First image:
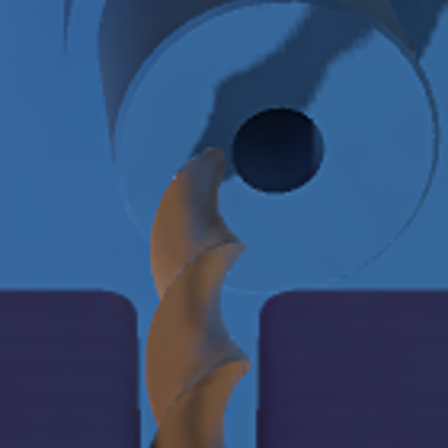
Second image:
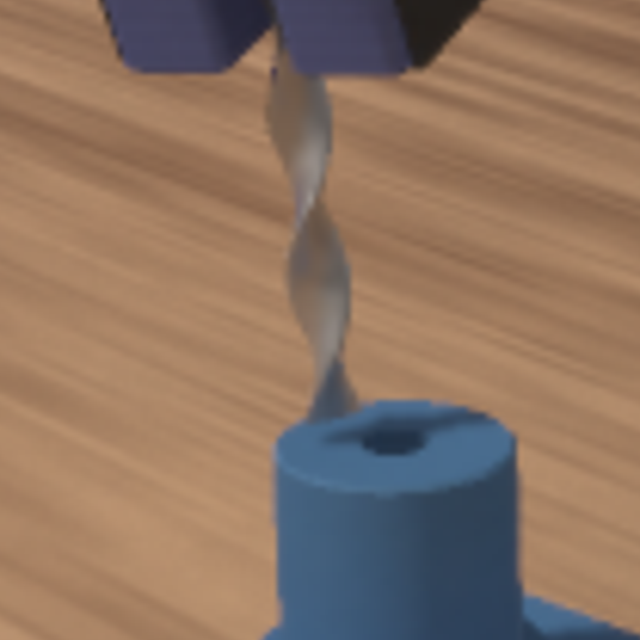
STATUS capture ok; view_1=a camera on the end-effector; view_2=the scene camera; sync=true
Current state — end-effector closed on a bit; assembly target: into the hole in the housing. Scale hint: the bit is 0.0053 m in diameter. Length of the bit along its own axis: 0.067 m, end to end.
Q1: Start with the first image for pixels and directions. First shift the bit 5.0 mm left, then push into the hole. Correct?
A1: No. That move goes the wrong way. Swing the bit's back end 4.9° right, pivoting on its leading end. Move the bit 5.0 mm right. Then guide it straight in.

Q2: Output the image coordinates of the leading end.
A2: (198, 184)

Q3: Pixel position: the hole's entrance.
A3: (278, 151)

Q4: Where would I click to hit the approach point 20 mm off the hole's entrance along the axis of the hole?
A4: (326, 309)

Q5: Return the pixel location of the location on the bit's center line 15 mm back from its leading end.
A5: (198, 301)

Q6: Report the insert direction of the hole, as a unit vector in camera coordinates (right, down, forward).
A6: [-0.09, -0.41, 0.91]

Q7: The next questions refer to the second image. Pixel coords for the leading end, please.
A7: (333, 414)

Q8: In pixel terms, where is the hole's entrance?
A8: (394, 442)

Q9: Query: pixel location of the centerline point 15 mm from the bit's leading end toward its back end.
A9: (312, 230)

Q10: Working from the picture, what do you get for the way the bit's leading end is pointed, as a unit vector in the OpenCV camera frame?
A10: [0.11, 0.98, 0.16]

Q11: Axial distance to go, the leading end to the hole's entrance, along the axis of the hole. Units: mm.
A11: 1.9 mm

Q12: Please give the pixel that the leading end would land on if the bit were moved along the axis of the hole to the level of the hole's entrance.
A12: (334, 437)

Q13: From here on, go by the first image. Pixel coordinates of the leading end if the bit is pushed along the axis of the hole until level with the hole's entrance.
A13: (195, 170)

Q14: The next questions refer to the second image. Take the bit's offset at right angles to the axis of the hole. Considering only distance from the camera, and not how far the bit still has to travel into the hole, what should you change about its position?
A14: Move it closer to the camera

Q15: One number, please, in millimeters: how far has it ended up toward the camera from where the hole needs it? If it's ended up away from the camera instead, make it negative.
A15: -1.5 mm
